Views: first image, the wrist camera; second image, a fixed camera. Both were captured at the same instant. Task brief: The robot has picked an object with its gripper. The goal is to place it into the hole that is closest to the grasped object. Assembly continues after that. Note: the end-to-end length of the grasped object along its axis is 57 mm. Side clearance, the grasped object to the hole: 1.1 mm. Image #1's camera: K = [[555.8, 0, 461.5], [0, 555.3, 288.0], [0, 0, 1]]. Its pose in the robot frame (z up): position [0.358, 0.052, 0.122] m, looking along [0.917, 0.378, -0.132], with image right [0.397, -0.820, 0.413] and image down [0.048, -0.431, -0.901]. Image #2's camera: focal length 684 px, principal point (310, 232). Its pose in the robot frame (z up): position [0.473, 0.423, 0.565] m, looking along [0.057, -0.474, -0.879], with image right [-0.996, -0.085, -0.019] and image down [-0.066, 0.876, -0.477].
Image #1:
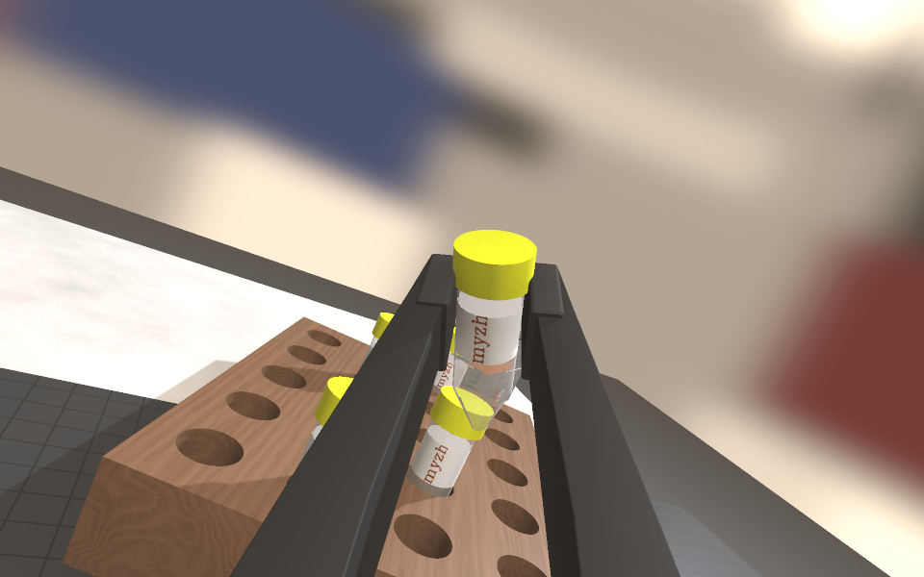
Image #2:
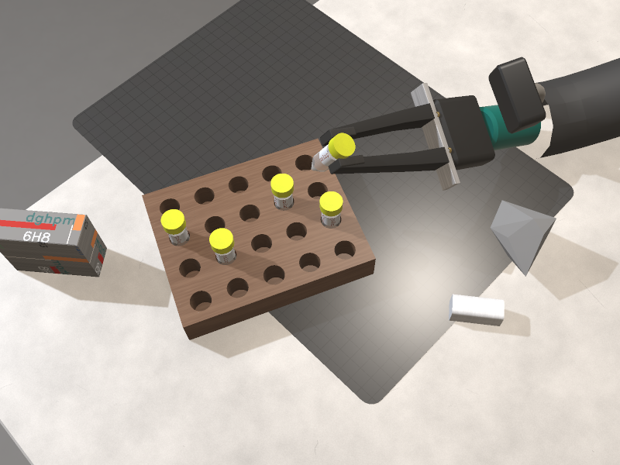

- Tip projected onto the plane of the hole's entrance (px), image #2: (314, 190)
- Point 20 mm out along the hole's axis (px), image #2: (317, 178)
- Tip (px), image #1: (478, 426)
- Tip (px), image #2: (313, 168)
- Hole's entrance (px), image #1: (423, 535)
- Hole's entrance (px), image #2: (317, 190)
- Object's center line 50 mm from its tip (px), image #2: (340, 147)
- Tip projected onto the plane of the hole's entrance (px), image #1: (428, 530)
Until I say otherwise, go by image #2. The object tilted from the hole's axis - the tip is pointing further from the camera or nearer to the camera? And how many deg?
Further, 13 degrees
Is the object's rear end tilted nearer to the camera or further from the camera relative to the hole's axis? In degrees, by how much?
Nearer, 13 degrees
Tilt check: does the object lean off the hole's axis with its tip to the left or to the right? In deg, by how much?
Left, 27 degrees
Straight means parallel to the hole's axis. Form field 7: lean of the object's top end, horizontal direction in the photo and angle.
Right, 27°
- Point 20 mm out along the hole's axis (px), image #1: (451, 476)
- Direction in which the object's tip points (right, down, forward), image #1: [-0.06, 0.87, 0.48]
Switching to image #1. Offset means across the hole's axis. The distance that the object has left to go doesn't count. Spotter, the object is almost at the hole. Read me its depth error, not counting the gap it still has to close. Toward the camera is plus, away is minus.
-3.3 mm
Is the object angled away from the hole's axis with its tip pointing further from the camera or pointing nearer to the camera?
Further
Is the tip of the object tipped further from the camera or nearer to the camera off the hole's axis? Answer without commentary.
Further
